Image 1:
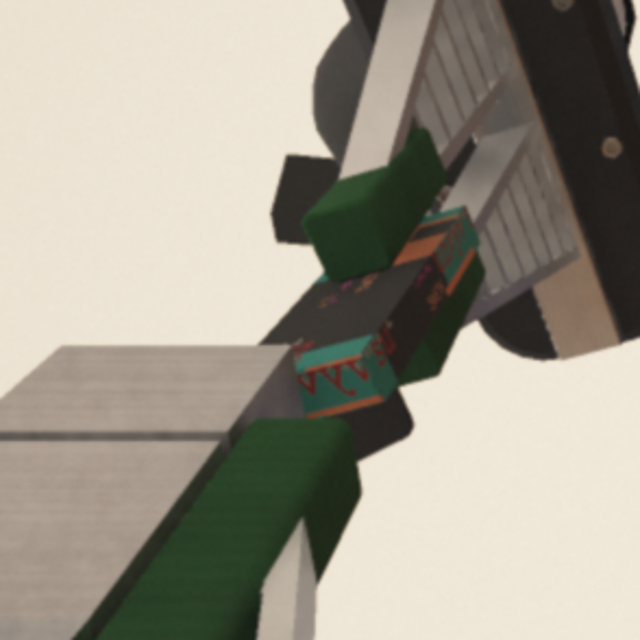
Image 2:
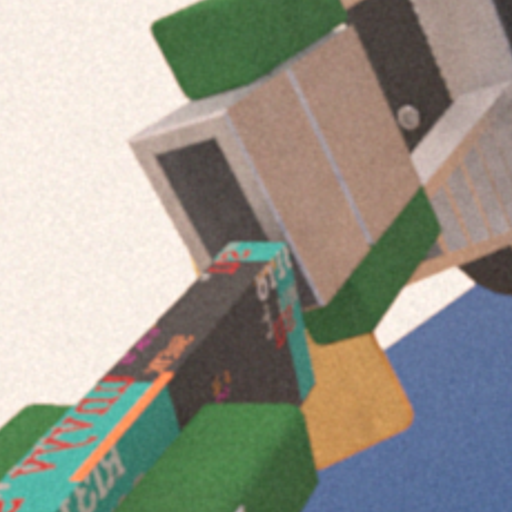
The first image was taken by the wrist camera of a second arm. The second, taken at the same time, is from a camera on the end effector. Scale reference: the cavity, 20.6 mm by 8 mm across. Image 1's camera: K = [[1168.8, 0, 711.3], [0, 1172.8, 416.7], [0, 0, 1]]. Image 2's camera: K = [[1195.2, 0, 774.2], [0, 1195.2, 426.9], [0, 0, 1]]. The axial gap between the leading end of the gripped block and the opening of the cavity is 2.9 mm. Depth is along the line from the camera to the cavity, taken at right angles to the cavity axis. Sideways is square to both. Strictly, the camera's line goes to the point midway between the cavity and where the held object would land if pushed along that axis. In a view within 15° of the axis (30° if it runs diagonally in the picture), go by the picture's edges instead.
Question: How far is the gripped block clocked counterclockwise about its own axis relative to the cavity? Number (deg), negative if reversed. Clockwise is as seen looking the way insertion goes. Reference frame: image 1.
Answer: -16.1
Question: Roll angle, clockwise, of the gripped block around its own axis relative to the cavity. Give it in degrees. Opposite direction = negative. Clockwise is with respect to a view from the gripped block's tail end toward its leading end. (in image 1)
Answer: 16.1
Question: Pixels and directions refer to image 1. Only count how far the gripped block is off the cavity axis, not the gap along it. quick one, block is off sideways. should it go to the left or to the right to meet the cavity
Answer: to the left
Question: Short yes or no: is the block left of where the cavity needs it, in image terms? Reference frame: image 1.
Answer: No
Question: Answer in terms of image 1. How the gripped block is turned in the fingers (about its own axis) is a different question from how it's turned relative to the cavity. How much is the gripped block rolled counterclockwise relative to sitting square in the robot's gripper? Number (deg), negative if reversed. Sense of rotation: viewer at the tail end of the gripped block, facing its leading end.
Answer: 0.0
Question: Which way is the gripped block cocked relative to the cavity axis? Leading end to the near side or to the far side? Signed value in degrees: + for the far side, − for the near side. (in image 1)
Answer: -0.1
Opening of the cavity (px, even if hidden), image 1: [190, 395]
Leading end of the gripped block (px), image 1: [298, 398]
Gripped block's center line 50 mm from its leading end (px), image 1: [407, 253]
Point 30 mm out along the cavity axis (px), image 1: [276, 293]
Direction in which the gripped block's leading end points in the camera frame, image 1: [-0.02, 0.46, -0.89]
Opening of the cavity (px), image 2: [227, 226]
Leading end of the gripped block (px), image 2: [276, 314]
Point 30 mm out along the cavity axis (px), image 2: [107, 332]
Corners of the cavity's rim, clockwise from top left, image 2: [153, 155], [215, 136], [297, 293], [238, 310]
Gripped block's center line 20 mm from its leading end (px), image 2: [215, 392]
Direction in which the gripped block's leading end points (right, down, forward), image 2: [-0.03, -0.51, 0.86]
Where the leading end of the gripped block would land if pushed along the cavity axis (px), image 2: [284, 304]
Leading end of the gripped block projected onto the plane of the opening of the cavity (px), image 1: [291, 409]
